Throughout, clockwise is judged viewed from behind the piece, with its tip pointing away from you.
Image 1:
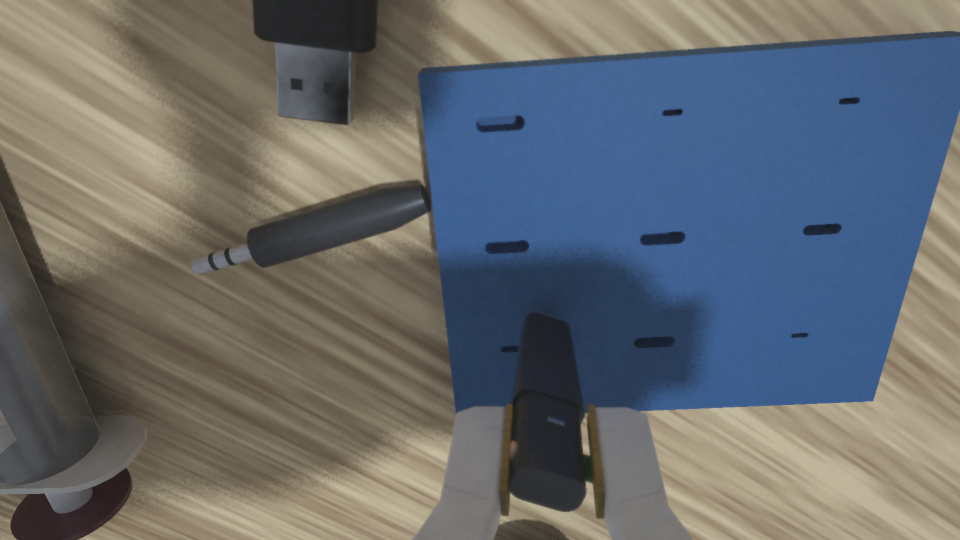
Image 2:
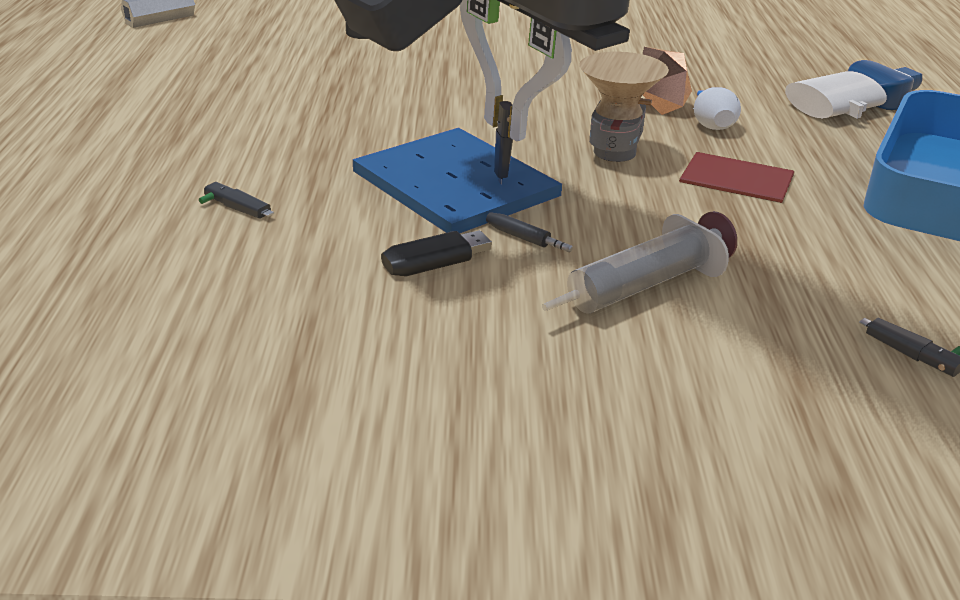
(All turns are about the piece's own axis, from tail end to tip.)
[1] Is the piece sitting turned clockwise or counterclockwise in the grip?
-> clockwise

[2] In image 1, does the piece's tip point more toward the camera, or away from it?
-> away
